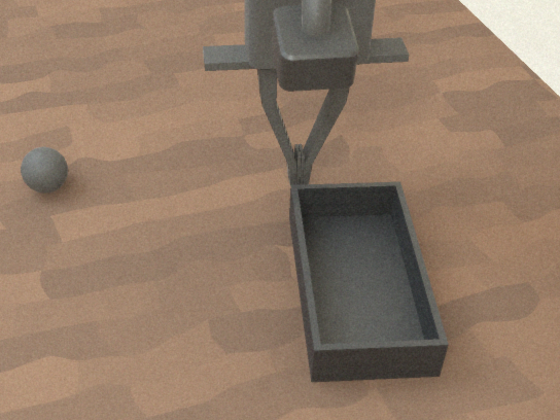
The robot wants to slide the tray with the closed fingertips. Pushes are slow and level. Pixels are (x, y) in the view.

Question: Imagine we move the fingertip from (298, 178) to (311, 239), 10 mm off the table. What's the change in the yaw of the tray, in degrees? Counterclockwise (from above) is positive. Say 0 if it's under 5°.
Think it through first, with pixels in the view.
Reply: In the view, it goes mostly down.
The center of mass is at (358, 278).
The push's line passes left of the center of mass.
Pushing down, left of the center of mass, turns it counterclockwise.
Answer: 9
